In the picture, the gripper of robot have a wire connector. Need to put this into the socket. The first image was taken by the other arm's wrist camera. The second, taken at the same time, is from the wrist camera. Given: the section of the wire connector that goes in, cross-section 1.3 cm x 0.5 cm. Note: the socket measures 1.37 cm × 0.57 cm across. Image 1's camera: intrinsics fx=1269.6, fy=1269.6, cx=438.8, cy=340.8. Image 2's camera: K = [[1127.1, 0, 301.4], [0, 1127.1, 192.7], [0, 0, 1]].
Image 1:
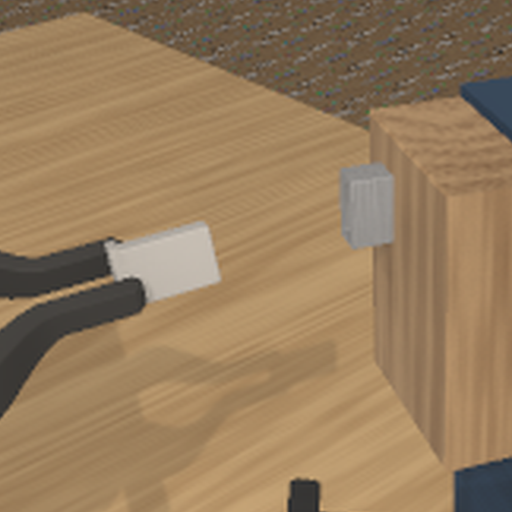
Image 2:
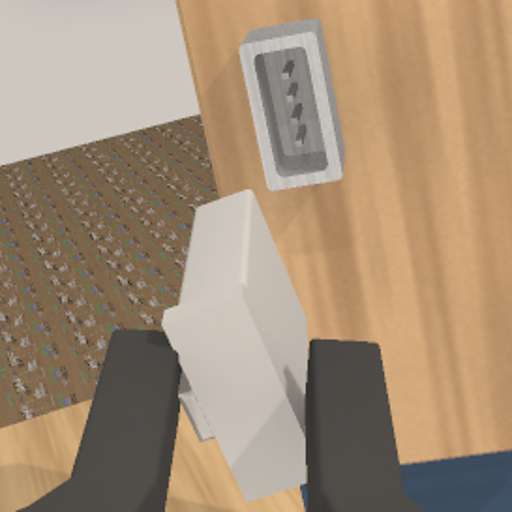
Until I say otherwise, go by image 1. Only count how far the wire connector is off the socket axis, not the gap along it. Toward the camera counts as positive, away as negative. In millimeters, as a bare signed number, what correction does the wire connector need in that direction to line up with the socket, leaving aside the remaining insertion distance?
4.4
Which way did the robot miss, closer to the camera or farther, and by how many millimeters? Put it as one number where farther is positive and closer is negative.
+4.4 mm
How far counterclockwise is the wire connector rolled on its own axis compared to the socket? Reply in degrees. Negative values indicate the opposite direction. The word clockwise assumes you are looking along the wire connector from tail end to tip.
10
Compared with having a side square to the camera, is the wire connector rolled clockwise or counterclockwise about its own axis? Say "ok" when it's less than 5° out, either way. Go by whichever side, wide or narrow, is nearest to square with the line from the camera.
clockwise
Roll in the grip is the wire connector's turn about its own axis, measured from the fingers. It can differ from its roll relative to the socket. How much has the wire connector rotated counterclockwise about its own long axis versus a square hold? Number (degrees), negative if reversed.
25
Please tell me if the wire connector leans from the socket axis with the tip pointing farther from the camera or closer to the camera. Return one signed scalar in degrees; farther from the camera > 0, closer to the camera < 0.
1
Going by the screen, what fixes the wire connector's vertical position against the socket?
Bring it higher
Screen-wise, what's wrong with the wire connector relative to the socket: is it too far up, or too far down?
It's too far down on the screen.
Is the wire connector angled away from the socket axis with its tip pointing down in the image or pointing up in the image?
up
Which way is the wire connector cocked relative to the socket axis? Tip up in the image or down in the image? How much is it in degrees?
up, 6°
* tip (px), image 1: (212,250)
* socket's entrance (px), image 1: (346,209)
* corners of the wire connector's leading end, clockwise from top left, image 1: (202,219), (208,225), (222,282), (215,275)
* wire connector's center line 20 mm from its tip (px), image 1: (121,277)
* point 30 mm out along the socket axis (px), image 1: (210,232)
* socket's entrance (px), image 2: (291,113)
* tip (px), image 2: (252,265)
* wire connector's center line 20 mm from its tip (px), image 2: (245,393)
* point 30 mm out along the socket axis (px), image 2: (262,199)
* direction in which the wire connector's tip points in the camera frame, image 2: [-0.02, -0.36, 0.93]
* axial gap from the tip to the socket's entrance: 29.6 mm
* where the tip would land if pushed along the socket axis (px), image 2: (282,166)
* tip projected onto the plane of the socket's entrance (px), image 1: (344,227)
